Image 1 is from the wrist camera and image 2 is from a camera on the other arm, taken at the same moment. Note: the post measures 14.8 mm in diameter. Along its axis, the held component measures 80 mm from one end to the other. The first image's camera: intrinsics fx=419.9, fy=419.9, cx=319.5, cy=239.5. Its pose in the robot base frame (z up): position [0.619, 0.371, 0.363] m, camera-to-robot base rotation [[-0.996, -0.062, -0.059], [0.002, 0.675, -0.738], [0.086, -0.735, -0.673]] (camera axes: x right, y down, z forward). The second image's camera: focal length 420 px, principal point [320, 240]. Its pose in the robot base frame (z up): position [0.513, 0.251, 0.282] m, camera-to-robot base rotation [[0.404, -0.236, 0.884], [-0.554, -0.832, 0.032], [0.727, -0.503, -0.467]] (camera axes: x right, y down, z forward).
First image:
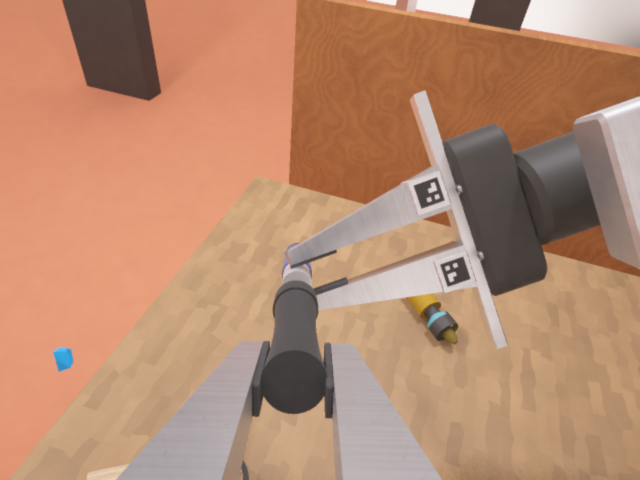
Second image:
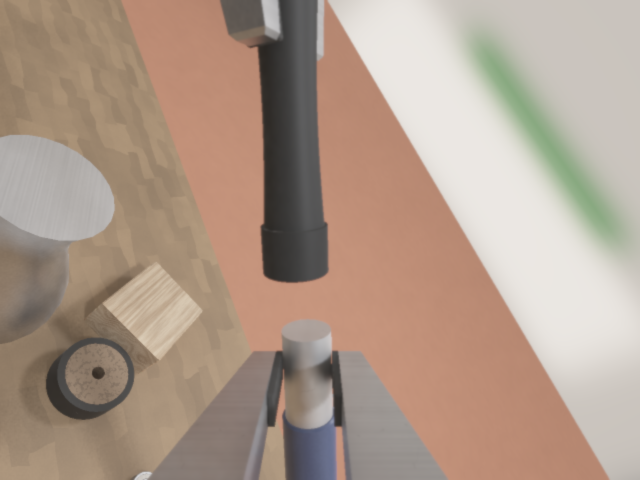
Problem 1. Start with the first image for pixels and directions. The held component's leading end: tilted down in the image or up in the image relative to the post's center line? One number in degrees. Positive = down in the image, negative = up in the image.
0

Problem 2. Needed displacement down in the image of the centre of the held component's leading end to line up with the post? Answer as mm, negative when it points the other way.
-2.8

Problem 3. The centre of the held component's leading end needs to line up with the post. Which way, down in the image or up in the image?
up

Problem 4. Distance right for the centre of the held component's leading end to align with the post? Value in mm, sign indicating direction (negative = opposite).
0.4

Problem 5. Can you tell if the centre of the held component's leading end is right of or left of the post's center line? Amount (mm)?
left, 0.4 mm

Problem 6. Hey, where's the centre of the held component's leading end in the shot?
[295, 301]

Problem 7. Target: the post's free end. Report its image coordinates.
[296, 285]

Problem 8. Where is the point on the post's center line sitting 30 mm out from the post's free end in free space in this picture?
[296, 302]

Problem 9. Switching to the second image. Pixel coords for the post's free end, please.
[306, 329]

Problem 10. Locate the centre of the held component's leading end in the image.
[296, 271]

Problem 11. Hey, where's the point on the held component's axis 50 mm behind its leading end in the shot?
[289, 90]

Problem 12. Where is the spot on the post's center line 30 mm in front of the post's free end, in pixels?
[303, 232]

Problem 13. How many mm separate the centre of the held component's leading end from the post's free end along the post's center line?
17.9 mm

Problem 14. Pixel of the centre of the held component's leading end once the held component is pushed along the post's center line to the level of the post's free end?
[298, 328]

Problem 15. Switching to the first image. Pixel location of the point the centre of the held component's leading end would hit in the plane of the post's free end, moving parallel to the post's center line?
[296, 291]
